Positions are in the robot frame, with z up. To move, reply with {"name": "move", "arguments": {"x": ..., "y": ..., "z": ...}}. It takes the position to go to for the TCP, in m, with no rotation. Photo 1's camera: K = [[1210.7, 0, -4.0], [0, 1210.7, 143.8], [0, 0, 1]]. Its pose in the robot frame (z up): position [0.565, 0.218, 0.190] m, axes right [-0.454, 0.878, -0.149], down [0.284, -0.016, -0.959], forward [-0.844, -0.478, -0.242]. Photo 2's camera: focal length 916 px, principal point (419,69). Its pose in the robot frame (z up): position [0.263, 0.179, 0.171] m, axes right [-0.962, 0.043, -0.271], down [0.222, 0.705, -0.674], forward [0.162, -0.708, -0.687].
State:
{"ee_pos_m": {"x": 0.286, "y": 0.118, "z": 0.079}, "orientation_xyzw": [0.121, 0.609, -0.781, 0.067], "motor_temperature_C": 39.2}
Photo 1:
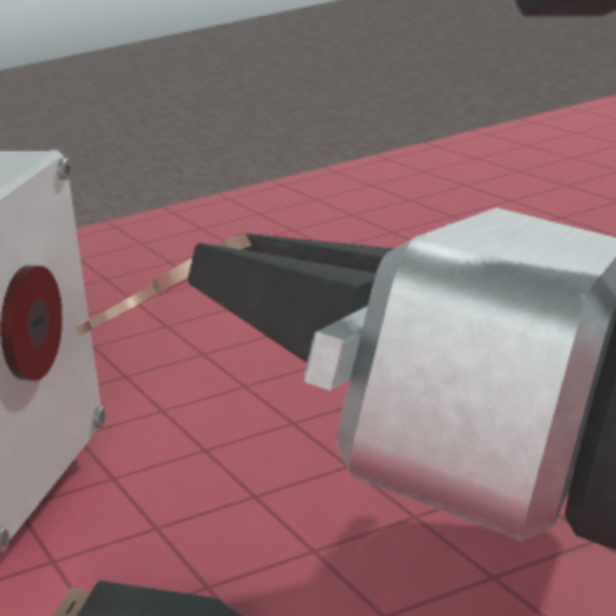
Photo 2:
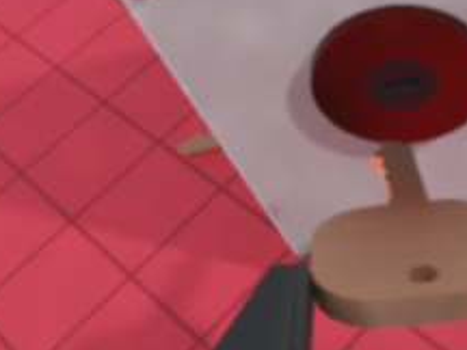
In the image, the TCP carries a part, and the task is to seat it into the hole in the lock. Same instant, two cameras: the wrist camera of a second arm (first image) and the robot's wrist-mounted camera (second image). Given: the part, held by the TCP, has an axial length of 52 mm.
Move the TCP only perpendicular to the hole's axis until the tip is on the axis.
{"name": "move", "arguments": {"x": 0.283, "y": 0.118, "z": 0.080}}
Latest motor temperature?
39.2 C
